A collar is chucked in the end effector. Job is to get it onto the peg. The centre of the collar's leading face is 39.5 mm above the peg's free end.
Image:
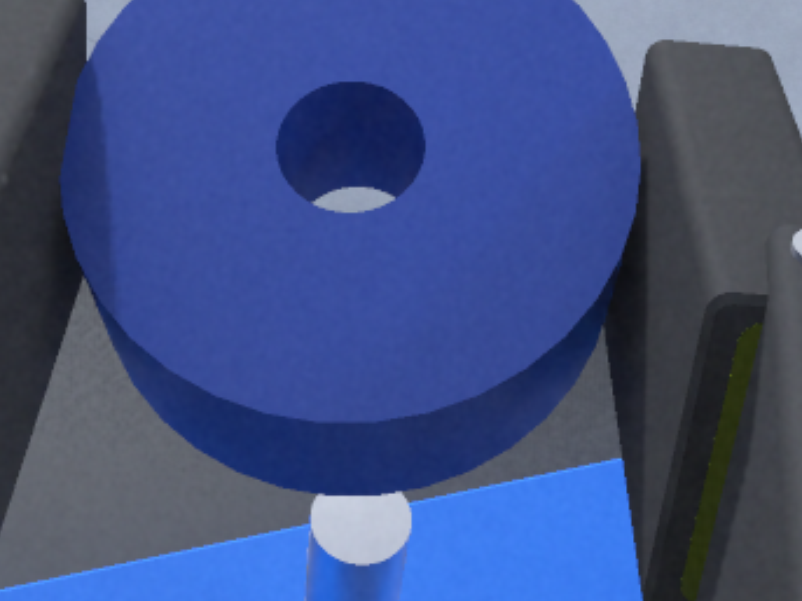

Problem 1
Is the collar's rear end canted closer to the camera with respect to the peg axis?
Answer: yes
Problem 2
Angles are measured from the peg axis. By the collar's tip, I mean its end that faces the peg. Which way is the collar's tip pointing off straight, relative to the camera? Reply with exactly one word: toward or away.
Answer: away
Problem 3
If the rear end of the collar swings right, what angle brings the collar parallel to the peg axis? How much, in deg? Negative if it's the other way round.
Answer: 3
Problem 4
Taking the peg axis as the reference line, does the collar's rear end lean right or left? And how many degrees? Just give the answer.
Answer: 3° left
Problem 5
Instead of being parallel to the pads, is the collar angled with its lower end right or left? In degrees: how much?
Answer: 4° right
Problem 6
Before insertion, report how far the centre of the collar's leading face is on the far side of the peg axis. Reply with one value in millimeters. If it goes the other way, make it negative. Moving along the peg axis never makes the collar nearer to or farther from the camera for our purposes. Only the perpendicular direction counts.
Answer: 2
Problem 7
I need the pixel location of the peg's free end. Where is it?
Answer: (361, 518)
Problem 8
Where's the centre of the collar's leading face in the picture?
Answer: (356, 246)
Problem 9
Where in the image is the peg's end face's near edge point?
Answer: (356, 564)
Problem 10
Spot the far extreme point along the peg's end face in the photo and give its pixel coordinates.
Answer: (365, 474)
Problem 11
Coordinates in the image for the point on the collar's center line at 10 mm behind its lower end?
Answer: (353, 189)
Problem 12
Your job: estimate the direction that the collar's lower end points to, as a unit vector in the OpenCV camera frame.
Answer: [-0.01, 0.47, 0.88]
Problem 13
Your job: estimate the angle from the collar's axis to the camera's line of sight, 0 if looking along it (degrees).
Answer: 25
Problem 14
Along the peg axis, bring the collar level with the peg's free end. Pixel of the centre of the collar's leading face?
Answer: (333, 495)
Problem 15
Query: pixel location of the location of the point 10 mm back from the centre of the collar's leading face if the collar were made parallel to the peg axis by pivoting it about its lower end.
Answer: (364, 164)
